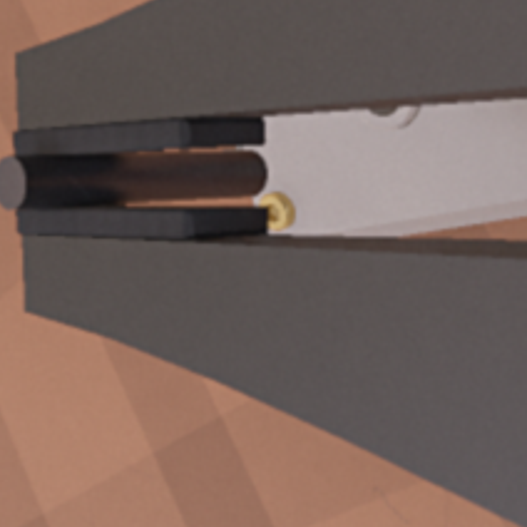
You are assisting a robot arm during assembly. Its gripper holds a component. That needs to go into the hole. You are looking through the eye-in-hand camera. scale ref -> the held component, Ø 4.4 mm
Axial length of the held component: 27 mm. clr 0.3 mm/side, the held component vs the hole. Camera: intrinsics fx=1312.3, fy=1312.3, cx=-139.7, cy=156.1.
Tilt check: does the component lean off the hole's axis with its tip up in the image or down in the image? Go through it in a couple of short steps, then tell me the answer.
Tip at (249, 173)
20 mm back along its center line: (74, 180)
If it were straight, that would be at (82, 233)
The difference has a component of 52.7 px up in the image
At about 12.11 px/mm, that's 52.7 / 12.11 = 4.4 mm
Its back end leans asin(4.4 / 20) = 13° that way, so its tip points down in the image
=> Down
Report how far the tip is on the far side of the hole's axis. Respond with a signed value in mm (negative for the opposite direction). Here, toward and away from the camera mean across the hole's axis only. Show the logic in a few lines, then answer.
Tip at (249, 173), hole at (379, 92)
Gap along the axis ≈ 24.7 mm
Pushed straight in, it lands at (422, 111)
Its miss has a component of 33.4 px toward the camera
Scale that way ≈ 8.3 px/mm
Offset = 33.4 / 8.3 = 4.0 mm
=> -4.0
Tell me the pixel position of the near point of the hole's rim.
(399, 85)
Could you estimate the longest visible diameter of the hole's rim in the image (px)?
50 px
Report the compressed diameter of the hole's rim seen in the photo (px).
41 px
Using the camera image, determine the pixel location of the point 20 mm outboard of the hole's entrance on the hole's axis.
(243, 139)
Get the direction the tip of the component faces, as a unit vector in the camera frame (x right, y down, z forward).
[0.87, -0.02, 0.49]
